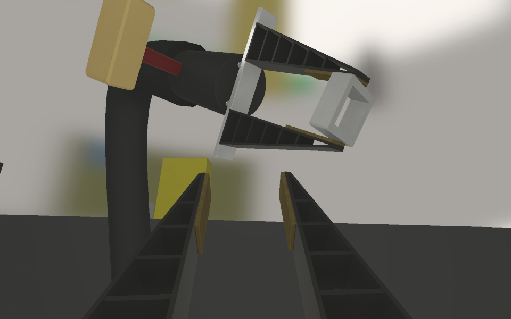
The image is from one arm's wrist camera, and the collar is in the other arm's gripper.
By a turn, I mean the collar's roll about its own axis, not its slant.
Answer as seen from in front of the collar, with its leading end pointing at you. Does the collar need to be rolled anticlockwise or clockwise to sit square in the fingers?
Anticlockwise
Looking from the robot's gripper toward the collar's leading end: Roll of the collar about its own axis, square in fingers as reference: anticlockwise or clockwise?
Anticlockwise
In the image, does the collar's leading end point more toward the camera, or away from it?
Toward
